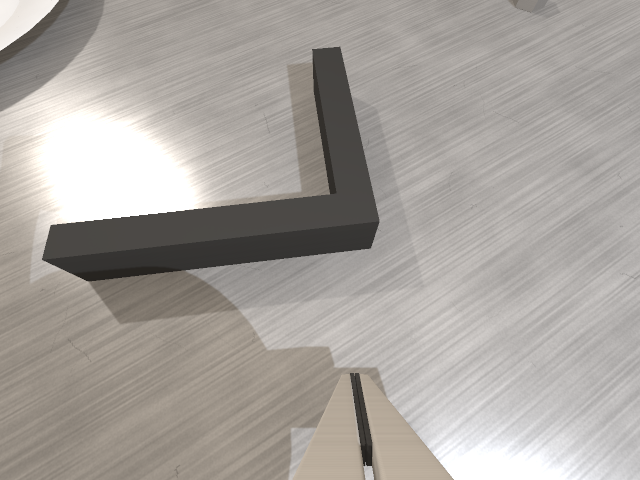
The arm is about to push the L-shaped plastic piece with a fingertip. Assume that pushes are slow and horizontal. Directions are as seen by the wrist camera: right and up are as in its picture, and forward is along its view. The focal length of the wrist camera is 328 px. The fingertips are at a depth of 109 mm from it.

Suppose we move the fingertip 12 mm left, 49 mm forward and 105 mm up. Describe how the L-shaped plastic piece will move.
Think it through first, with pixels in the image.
The push goes from [354, 381] to [318, 119].
In the image, it goes mostly up.
The center of mass is at [275, 189]. Projected to the push's height, it's at [273, 183].
The push's line passes right of the center of mass.
Pushing up, right of the center of mass, turns it counterclockwise.
Answer: It slides, and turns counterclockwise by about 35° (seen from above).
